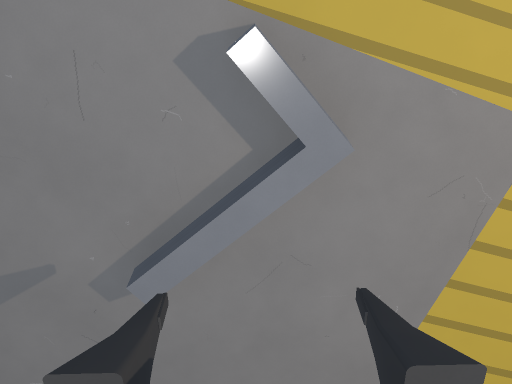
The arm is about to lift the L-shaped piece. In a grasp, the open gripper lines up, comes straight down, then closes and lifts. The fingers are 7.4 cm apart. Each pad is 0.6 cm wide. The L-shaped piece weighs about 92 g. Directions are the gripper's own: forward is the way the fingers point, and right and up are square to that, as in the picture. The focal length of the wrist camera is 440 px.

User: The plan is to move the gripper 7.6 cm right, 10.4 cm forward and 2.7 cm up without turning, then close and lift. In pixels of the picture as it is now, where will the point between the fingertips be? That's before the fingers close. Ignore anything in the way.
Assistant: [387, 141]

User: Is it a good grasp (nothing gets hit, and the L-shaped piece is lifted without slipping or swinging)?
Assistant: No.
